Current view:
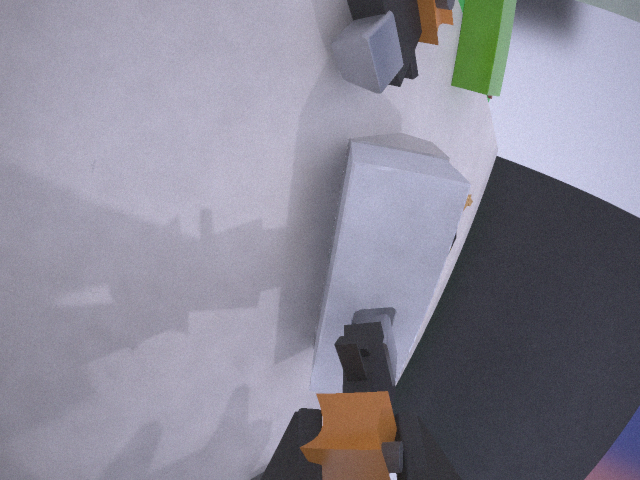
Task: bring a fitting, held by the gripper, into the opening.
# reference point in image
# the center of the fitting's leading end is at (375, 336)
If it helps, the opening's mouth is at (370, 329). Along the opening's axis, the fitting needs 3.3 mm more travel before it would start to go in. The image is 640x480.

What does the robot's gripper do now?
Tilt the fitting's tail end 8.1° right and 2.5° to the far side, pivoting on its tip. Roll it 24.2° clockwise, as seen from its tail end. Move the fitting 1.9 mm left and 1.1 mm to the near side. Then guide it straight in.
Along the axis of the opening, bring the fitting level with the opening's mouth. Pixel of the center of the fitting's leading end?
(375, 330)
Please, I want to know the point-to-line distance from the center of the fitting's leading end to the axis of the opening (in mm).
2.2
